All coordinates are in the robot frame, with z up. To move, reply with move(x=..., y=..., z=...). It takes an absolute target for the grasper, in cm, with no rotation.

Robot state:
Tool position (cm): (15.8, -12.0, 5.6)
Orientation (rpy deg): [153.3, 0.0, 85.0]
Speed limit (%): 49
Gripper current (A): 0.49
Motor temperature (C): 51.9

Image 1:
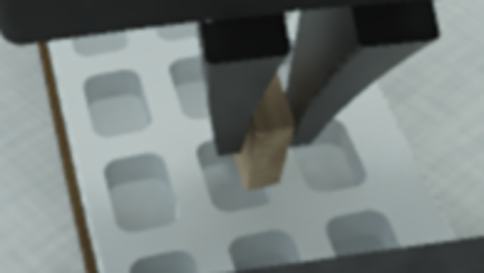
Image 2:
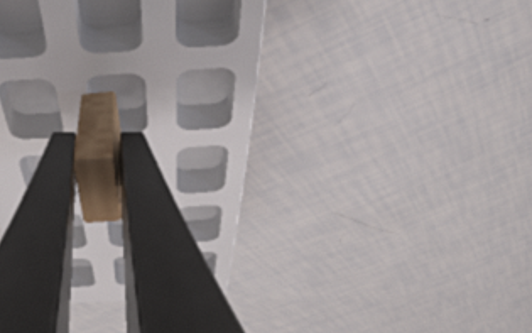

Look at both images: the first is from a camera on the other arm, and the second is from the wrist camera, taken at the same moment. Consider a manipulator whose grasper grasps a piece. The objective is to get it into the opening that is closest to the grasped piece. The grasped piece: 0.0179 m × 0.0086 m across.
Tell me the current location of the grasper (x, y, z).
(15.8, -12.0, 5.6)
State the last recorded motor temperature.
51.9 C
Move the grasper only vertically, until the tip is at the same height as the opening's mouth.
move(x=15.8, y=-12.0, z=4.9)
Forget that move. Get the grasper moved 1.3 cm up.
move(x=15.8, y=-12.0, z=6.9)
